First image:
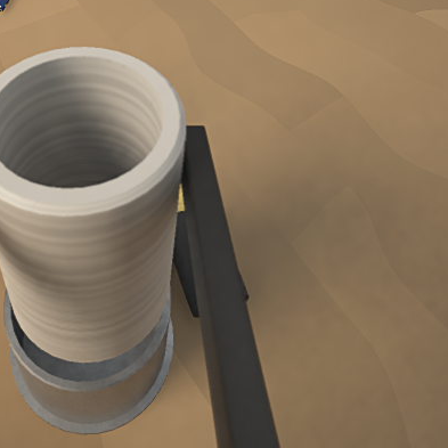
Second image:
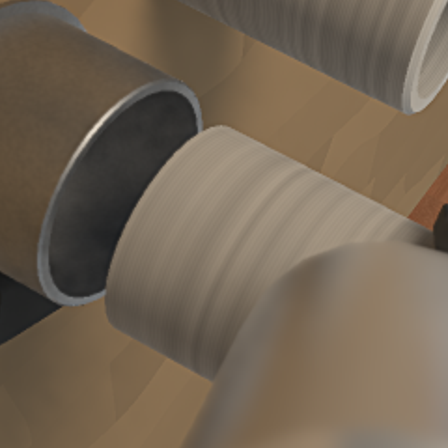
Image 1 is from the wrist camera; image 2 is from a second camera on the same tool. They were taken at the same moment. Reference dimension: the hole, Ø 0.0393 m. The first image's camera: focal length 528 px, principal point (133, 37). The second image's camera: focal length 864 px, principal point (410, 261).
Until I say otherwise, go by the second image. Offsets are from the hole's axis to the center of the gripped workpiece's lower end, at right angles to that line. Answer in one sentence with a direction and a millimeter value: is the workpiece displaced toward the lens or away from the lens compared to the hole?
It is displaced 1 mm away from the lens.
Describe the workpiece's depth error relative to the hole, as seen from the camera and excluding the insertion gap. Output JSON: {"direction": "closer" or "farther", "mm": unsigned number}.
{"direction": "farther", "mm": 1}
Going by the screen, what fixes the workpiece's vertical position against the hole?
Bring it higher
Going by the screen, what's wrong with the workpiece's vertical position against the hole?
It's low
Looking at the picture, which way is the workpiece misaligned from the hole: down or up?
Down
